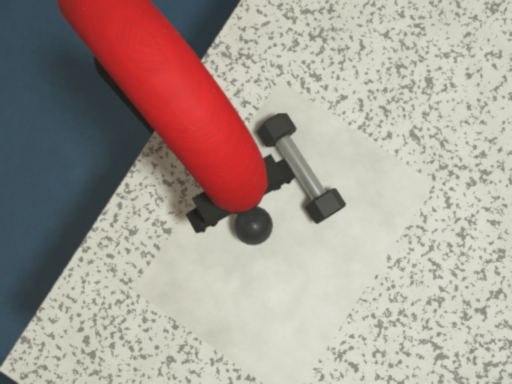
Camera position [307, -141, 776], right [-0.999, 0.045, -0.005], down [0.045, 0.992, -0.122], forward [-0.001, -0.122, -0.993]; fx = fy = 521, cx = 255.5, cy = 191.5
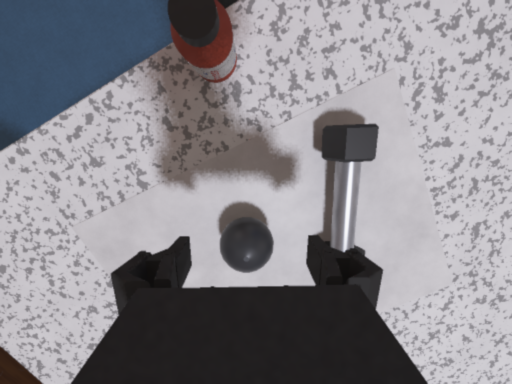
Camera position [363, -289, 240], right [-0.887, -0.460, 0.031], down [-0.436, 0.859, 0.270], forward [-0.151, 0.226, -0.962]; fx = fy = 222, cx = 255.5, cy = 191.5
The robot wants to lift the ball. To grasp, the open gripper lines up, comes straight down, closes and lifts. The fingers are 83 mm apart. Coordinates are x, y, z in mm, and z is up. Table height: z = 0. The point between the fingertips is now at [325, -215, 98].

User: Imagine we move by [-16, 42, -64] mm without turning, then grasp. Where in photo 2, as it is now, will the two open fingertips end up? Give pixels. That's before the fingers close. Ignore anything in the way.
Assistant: [205, 257] and [284, 256]

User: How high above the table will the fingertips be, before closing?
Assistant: 34 mm

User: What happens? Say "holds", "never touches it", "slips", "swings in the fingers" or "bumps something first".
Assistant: holds
